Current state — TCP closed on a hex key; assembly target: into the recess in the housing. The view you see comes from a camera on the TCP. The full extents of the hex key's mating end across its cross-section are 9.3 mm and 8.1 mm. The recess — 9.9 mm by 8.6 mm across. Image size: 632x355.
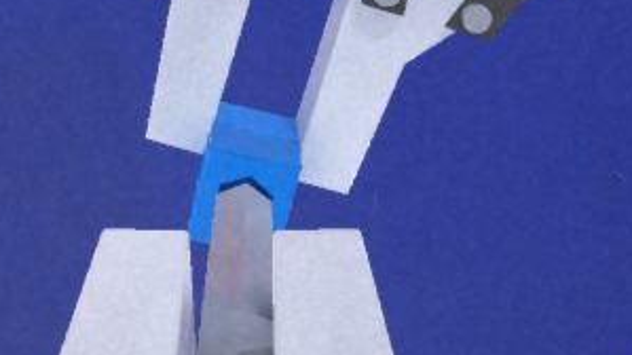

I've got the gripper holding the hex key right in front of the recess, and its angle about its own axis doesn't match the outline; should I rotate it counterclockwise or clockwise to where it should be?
Rotate it 5° clockwise.

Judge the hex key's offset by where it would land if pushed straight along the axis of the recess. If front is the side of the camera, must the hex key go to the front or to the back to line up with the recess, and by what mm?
To the back, 2.3 mm.

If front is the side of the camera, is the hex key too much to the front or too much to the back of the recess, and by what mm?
Too much to the front, 2.3 mm.
